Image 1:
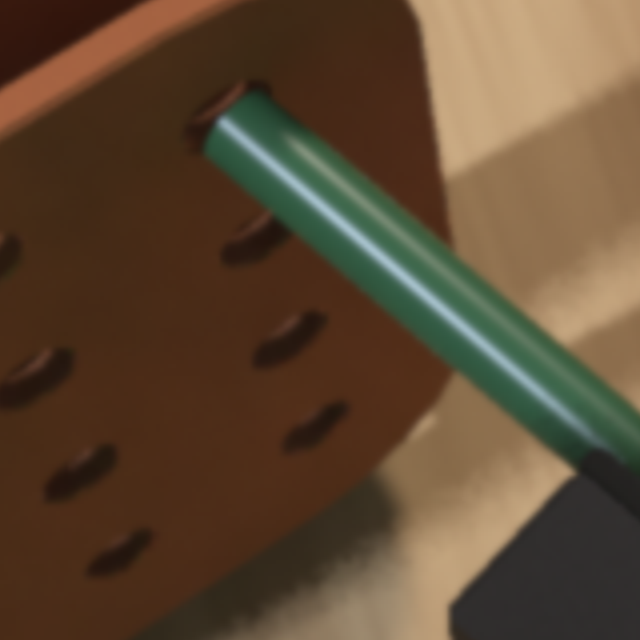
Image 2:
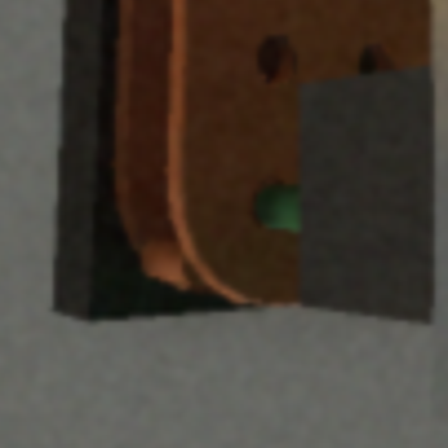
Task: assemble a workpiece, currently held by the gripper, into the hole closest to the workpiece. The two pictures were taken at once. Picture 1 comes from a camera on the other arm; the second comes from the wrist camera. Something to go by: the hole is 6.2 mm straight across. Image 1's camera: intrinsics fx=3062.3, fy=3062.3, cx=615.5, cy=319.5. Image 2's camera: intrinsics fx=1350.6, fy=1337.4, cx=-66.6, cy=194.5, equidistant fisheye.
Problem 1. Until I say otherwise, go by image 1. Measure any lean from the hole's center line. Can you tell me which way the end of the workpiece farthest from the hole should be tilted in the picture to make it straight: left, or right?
Left
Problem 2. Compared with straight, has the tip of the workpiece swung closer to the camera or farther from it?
closer
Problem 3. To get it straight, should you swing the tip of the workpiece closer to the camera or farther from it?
farther
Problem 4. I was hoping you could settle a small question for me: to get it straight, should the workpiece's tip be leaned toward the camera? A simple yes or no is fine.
No
